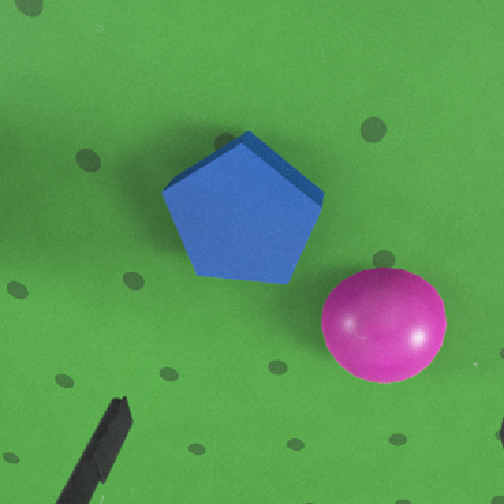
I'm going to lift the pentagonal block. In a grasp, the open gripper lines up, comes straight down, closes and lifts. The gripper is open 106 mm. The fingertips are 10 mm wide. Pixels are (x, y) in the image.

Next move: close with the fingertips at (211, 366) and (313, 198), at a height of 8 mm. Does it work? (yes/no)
no
